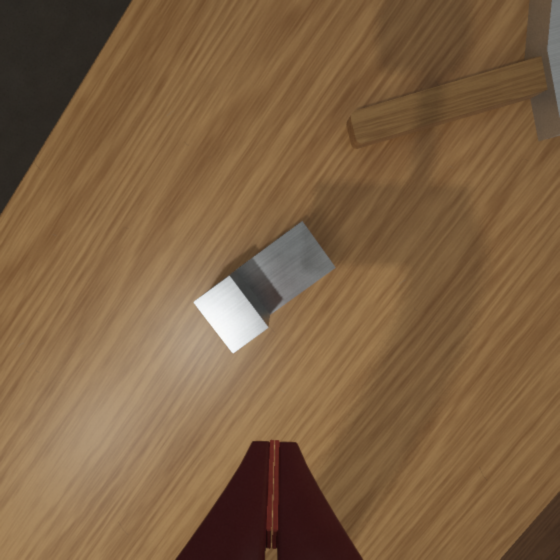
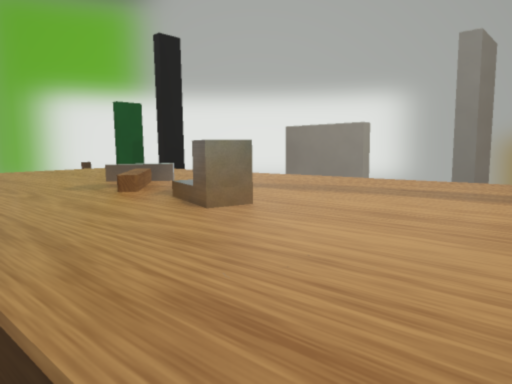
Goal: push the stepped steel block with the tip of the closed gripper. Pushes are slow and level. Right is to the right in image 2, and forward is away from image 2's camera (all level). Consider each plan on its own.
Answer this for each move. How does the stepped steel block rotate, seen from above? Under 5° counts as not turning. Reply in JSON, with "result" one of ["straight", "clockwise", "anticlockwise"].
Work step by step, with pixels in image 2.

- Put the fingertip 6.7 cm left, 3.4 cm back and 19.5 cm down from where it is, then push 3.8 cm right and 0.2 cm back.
Center of mass: (214, 179)
Path: (162, 183) to (204, 183)
Looking along the push, its line passes 2.0 cm right of the center of mass.
Pushing on the right turns it counterclockwise.
Answer: {"result": "anticlockwise"}

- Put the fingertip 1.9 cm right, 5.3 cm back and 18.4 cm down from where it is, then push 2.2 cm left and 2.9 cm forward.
Center of mass: (214, 179)
Path: (256, 172) to (233, 170)
Looking along the push, its line passes 1.0 cm right of the center of mass.
Pushing on the right turns it counterclockwise.
Answer: {"result": "anticlockwise"}

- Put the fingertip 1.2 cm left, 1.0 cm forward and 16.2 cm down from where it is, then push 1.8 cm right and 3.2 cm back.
Center of mass: (214, 179)
Path: (226, 147) to (242, 146)
Looking along the push, its line passes 2.1 cm left of the center of mass.
Pushing on the left turns it clockwise.
Answer: {"result": "clockwise"}
